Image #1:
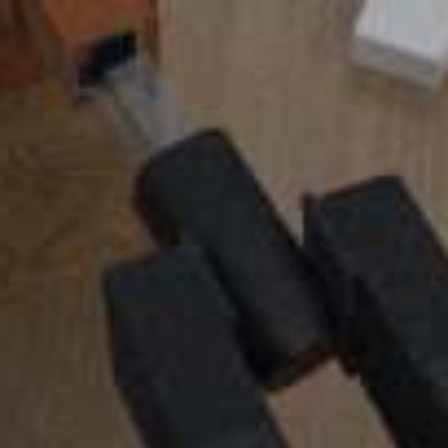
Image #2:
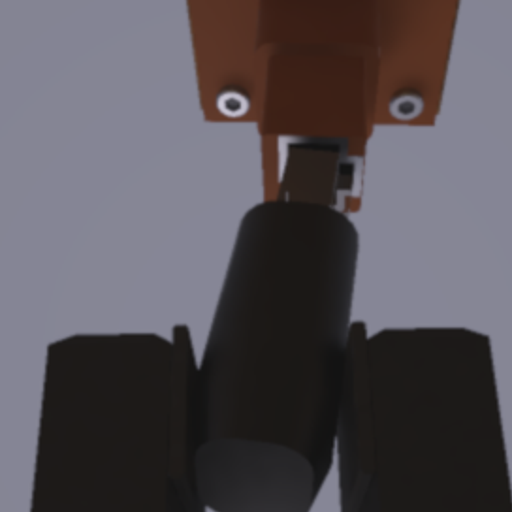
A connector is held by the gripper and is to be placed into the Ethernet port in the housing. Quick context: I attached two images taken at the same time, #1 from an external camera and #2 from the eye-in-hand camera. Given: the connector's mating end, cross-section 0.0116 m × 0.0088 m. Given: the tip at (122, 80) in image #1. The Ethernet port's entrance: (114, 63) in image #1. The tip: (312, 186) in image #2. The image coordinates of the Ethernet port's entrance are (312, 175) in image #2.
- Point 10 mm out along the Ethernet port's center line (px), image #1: (144, 116)
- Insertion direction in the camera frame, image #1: [-0.46, -0.71, 0.52]
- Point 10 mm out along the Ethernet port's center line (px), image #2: (310, 231)
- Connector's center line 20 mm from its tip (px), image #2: (292, 285)
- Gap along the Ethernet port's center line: 2.7 mm
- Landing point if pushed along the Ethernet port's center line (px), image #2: (312, 171)
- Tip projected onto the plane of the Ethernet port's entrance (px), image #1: (114, 66)

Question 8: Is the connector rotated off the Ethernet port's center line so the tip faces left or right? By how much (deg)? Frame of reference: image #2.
5 deg right

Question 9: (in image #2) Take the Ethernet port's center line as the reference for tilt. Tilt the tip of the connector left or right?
Left

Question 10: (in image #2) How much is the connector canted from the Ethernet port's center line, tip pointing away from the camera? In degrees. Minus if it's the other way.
10

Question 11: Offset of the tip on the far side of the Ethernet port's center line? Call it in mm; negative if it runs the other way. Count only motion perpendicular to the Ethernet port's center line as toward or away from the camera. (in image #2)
-0.8
